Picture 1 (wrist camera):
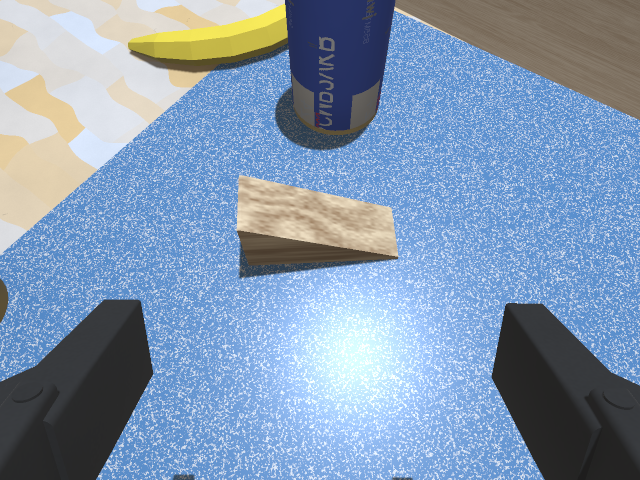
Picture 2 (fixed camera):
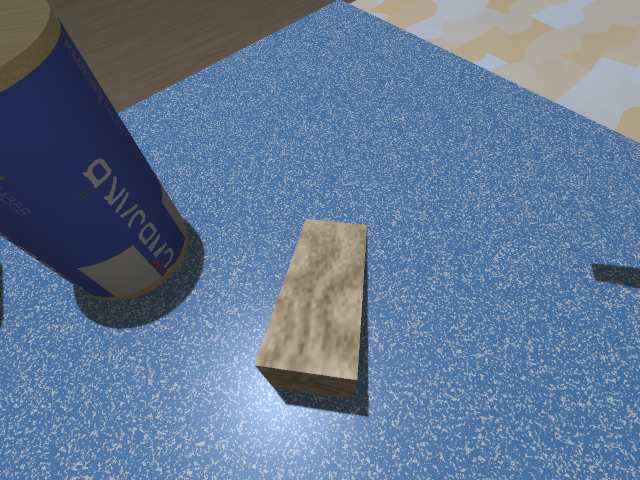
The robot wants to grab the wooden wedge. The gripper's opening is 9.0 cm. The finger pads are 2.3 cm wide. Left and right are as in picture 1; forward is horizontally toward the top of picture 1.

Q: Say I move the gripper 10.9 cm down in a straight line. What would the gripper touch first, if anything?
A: Nothing
